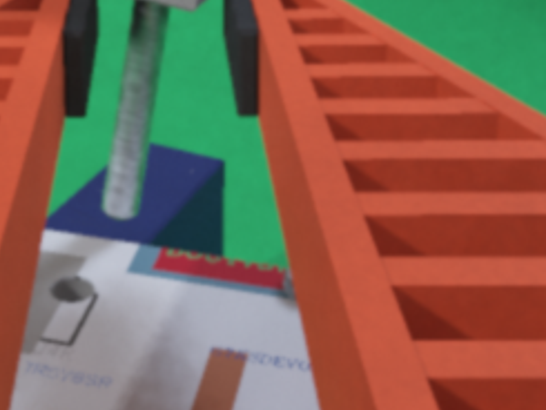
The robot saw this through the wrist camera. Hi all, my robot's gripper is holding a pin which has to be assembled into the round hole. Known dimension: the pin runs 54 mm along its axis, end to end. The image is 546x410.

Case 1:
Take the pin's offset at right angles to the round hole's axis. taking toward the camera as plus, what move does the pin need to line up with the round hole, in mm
+13.6 mm
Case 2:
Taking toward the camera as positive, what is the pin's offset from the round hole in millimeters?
-13.6 mm
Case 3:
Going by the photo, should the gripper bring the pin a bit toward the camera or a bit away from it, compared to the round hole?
A bit toward the camera, 13.6 mm.
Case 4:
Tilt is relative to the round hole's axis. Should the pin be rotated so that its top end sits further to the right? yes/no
no
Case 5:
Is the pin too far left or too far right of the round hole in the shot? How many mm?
Right, 6.0 mm
